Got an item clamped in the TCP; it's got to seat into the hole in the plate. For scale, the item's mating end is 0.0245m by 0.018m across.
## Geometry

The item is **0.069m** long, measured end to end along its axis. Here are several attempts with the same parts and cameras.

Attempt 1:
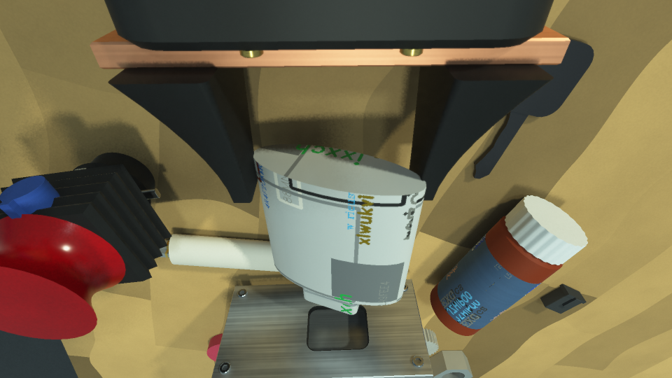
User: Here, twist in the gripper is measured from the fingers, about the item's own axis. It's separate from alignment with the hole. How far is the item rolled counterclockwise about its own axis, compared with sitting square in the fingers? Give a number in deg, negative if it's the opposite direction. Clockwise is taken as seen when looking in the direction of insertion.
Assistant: -20

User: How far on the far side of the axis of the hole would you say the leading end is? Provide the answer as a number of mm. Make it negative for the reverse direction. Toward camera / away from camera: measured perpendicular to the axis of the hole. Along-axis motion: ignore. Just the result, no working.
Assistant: 6

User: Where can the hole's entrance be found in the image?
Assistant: (337, 326)

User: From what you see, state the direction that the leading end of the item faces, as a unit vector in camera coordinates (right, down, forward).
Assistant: [0.00, 0.77, 0.64]

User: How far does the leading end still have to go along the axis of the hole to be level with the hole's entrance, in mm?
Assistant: 21 mm

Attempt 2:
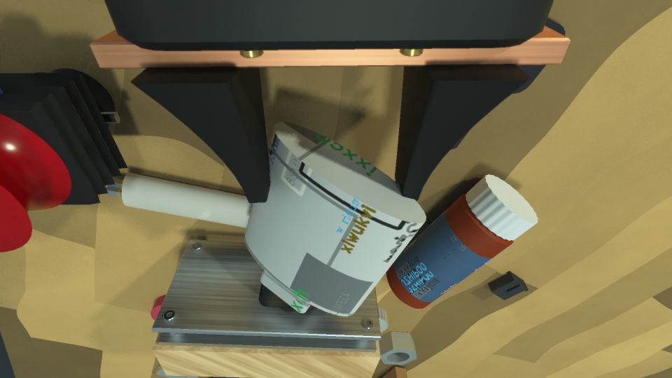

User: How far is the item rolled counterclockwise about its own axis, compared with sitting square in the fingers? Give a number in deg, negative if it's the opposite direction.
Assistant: -31

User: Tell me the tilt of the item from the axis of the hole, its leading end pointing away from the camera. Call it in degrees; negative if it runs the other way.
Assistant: 2

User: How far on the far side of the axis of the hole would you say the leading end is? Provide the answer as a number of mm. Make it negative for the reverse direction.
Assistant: -5

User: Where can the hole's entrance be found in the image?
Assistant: (292, 286)

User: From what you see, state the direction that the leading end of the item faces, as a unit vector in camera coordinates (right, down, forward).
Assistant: [-0.34, 0.71, 0.61]

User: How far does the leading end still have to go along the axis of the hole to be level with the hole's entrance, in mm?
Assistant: 8 mm

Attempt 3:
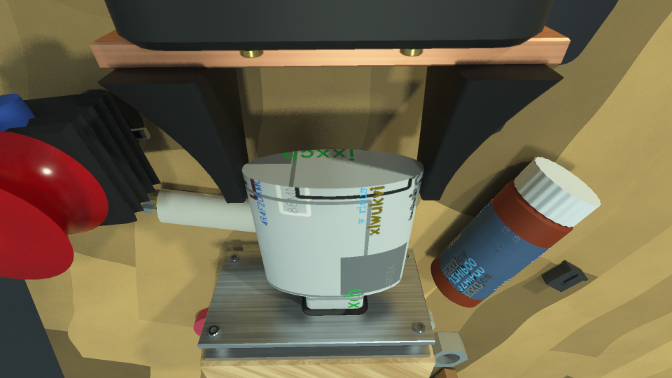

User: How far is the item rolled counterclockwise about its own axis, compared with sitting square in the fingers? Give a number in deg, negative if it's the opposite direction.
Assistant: 0

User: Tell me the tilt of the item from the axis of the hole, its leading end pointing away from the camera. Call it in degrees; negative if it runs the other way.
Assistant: 0

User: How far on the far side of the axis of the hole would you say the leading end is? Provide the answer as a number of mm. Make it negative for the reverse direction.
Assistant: 0

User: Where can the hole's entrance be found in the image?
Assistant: (334, 292)

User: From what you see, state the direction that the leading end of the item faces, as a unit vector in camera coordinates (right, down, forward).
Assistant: [0.00, 0.77, 0.64]

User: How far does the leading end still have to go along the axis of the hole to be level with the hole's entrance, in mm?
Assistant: 1 mm

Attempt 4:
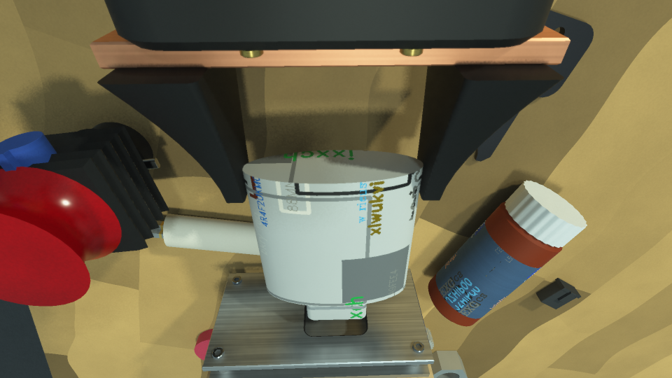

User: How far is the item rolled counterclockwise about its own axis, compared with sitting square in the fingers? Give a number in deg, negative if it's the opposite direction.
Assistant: 0

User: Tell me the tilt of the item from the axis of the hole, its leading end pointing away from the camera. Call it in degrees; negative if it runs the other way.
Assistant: -3

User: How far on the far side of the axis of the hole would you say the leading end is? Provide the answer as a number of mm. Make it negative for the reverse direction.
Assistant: -2

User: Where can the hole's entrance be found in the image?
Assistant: (335, 313)

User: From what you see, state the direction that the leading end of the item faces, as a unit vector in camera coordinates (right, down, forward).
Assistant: [0.02, 0.83, 0.56]

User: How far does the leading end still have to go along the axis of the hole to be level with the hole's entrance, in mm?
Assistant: 12 mm
